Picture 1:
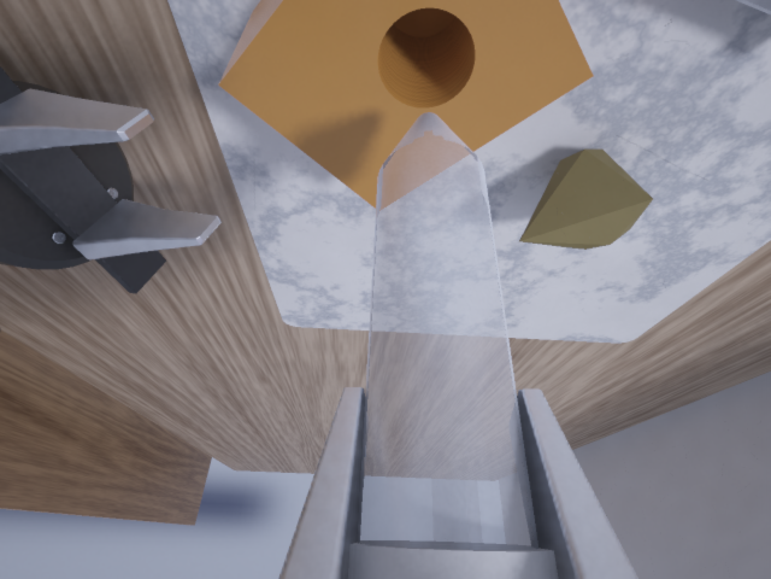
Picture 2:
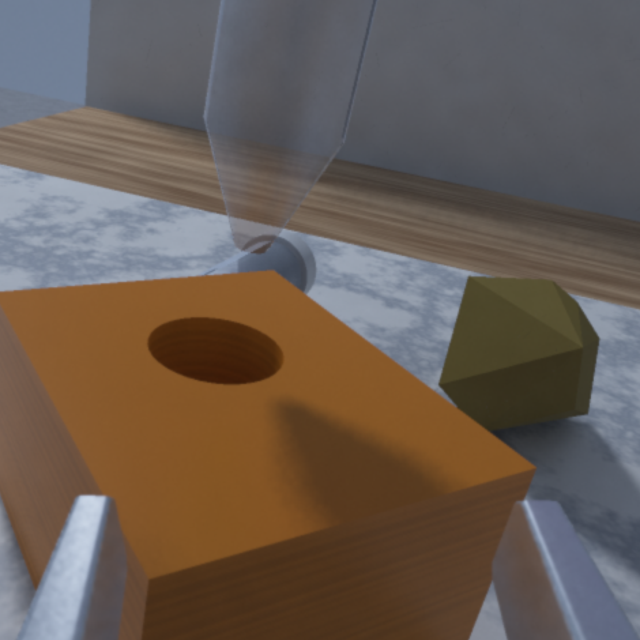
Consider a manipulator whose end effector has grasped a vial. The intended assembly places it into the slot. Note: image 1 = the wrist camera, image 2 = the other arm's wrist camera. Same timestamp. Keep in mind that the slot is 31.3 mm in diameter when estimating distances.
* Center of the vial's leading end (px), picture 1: (428, 123)
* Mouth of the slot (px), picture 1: (426, 63)
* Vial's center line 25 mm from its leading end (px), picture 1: (430, 183)
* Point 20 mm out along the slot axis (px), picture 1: (427, 99)
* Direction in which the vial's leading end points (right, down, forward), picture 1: [0.02, -0.86, 0.52]
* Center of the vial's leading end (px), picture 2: (251, 247)
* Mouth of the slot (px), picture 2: (216, 348)
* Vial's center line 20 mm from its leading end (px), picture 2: (268, 154)
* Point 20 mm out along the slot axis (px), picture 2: (228, 267)
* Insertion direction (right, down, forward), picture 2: [-0.13, 0.90, 0.43]
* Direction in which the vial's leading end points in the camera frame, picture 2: [-0.16, 0.89, 0.43]
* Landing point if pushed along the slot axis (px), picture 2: (234, 351)
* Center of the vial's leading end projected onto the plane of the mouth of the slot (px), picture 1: (426, 76)

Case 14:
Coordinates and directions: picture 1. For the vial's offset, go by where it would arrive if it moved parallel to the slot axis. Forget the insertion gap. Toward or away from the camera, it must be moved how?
Toward the camera

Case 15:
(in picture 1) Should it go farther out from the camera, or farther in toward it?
Farther in toward the camera, 4.2 mm.

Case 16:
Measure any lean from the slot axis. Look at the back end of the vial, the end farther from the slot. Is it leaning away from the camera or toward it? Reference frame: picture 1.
Away

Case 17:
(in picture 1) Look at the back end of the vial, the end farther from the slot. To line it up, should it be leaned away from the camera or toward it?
Toward it
